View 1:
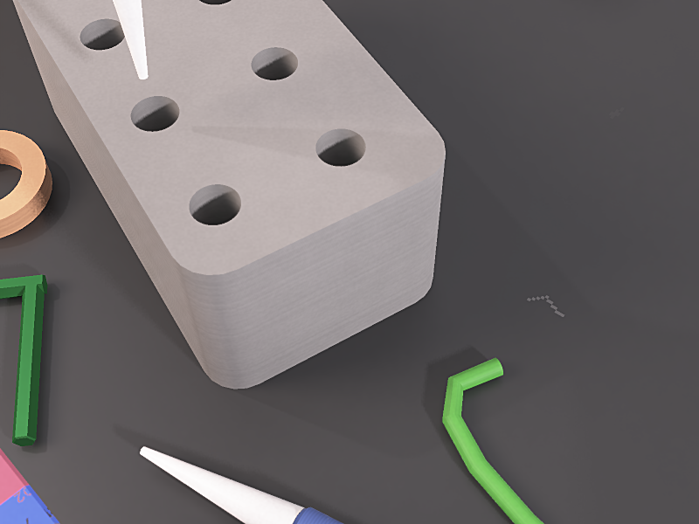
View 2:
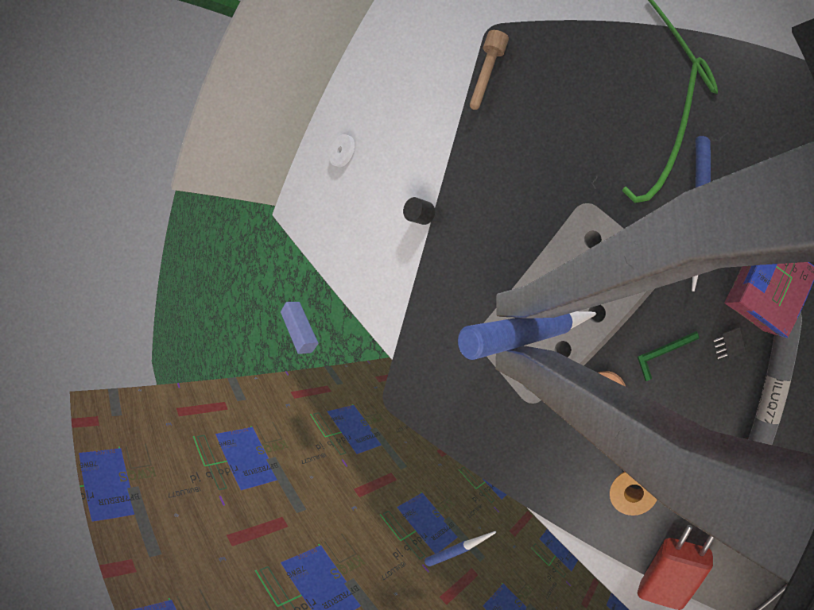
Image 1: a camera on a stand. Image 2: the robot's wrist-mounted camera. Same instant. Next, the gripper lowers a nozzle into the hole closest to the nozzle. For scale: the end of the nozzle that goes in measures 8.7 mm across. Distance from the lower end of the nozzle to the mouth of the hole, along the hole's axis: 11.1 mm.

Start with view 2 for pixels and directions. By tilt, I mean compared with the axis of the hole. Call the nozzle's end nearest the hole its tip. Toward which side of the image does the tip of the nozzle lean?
Right
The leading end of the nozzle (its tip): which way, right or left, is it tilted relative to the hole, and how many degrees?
Right, 10°
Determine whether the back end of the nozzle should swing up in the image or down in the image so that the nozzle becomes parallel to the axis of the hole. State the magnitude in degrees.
Up, 4 degrees
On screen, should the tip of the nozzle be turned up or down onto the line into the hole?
down
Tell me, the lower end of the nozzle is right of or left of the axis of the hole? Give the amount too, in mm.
Right, 0.8 mm
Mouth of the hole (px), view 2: [596, 313]
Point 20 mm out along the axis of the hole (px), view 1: [136, 39]
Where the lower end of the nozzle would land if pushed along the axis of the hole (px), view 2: [598, 313]
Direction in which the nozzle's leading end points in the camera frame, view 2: [0.78, -0.07, 0.62]
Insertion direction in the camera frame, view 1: [0.02, 0.57, 0.82]
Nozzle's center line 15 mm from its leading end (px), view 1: [128, 7]
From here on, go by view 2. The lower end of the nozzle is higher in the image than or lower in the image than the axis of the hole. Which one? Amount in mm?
0.0 mm
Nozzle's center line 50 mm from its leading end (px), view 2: [546, 325]
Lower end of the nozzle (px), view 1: [143, 76]
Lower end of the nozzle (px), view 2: [594, 313]
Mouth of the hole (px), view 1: [155, 113]
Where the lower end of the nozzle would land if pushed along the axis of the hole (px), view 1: [153, 116]
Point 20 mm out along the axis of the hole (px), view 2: [589, 314]
